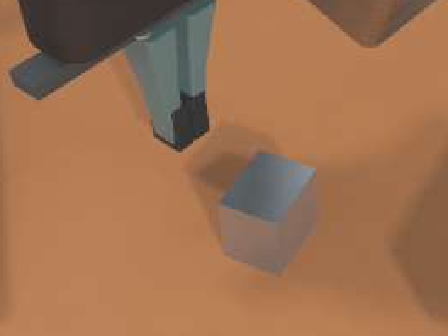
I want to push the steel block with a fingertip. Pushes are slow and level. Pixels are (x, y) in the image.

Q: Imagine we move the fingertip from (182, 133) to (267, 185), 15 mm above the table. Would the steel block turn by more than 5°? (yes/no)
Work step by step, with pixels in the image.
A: In the image, it goes mostly right.
The center of mass is at (269, 212).
The push's line passes above the center of mass.
Pushing right, above the center of mass, turns it clockwise.
Answer: yes
